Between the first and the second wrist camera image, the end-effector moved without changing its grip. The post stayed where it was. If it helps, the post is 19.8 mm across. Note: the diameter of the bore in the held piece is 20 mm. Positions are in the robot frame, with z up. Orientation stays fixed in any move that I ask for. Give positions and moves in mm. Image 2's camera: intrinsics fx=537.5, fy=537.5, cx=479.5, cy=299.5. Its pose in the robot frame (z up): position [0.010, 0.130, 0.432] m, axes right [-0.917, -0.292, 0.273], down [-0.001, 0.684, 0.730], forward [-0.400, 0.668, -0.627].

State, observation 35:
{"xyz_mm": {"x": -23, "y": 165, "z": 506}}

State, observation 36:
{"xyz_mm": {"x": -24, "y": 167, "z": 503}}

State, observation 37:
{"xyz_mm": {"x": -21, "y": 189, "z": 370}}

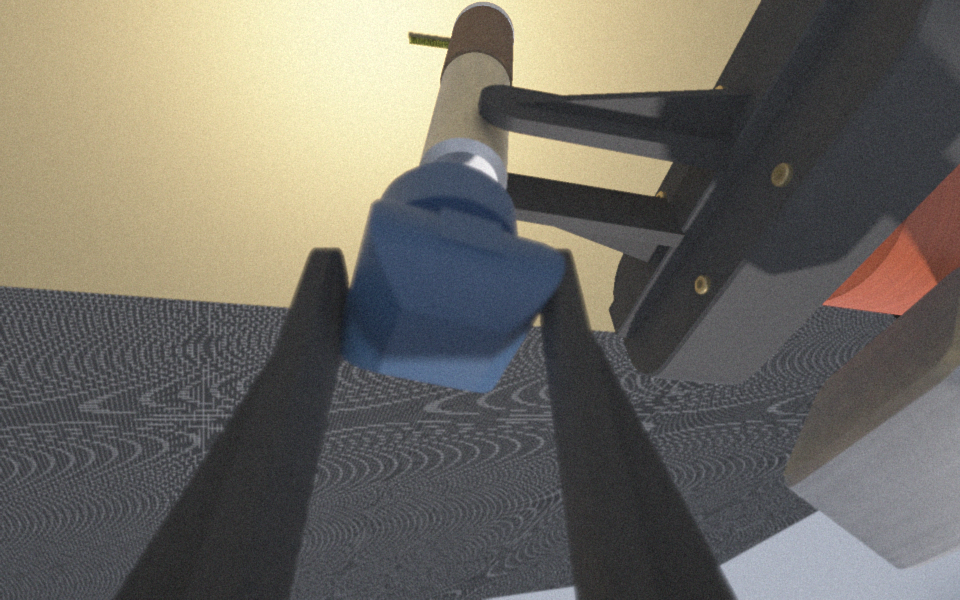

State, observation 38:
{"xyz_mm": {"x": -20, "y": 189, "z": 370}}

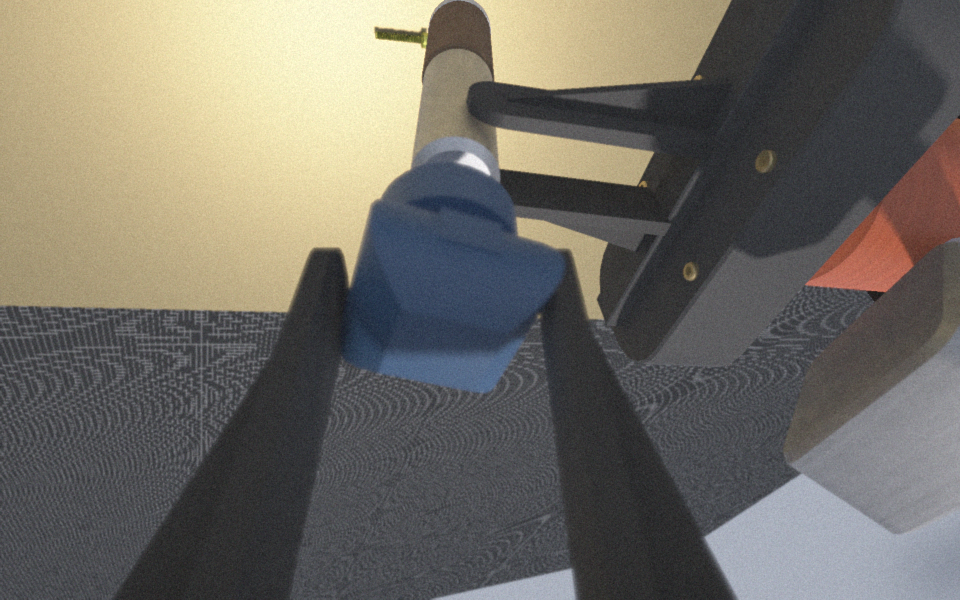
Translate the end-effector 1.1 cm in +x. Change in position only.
{"x": 11, "y": 0, "z": 0}
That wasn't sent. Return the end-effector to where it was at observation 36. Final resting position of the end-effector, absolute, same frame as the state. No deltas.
{"x": -24, "y": 167, "z": 503}
